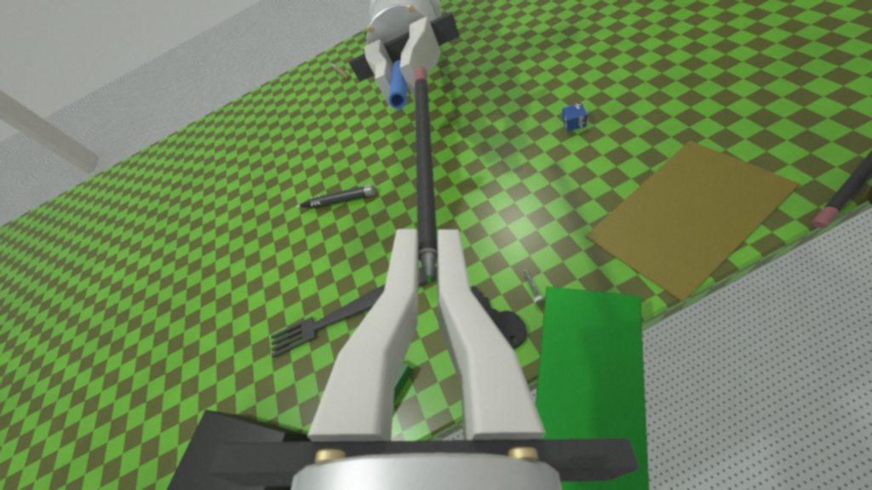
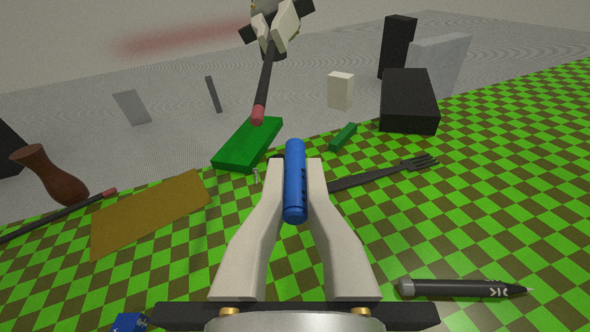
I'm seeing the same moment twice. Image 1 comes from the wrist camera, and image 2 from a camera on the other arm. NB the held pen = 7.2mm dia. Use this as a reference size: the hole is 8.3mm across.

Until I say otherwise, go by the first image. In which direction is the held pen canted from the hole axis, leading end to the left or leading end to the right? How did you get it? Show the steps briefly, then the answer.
Leading end at [420, 72]
50 mm back along its center line: [422, 123]
If it were straight, that would be at [420, 118]
The difference has a component of 2.8 px to the right
At about 2.09 px/mm, that's 2.8 / 2.09 = 1.3 mm
Its back end leans asin(1.3 / 50) = 1° that way, so its leading end points to the left
Answer: left

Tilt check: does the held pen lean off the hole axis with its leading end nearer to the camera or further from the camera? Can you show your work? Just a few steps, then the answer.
Leading end at [420, 72]
50 mm back along its center line: [422, 123]
If it were straight, that would be at [420, 118]
The difference has a component of 4.3 px further from the camera
At about 1.91 px/mm, that's 4.3 / 1.91 = 2.3 mm
Its back end leans asin(2.3 / 50) = 3° that way, so its leading end points nearer to the camera
Answer: nearer

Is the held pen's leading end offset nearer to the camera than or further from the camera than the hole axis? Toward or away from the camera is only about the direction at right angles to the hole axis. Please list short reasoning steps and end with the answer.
The first image: leading end at [420, 72], hole at [397, 100]
The second image: leading end at [256, 122], hole at [294, 145]
Let g be the gap along the axis, d the offset away from the first image's camera, and s the offset to the right in the first image
s ≈ 12.7 mm
In the first image it looks -16.8 mm out along the axis: 0.46 g + 0.89 d - 0.05 s = -16.8
In the second image it looks 12.5 mm out along the axis: 0.68 g - 0.64 d - 0.36 s = 12.5
Solving: g = 5.4 mm, d = -20.9 mm
Answer: nearer

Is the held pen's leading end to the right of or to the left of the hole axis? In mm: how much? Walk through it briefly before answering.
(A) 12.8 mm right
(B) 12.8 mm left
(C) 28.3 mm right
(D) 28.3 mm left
Leading end at [420, 72], hole at [397, 100]
Gap along the axis ≈ 5.3 mm
Pushed straight in, it lands at [420, 68]
Its miss has a component of 21.3 px to the right
Scale that way ≈ 1.67 px/mm
Offset = 21.3 / 1.67 = 12.8 mm
Answer: A

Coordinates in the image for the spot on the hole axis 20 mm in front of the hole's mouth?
[395, 117]

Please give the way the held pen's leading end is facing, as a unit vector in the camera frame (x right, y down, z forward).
[-0.05, -0.79, 0.61]

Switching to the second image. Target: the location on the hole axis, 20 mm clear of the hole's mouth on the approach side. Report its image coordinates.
[294, 123]

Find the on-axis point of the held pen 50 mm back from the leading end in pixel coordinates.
[264, 81]

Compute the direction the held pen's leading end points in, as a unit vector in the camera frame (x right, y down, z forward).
[0.00, 0.71, -0.71]

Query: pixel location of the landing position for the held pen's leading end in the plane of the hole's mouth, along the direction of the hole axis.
[254, 128]
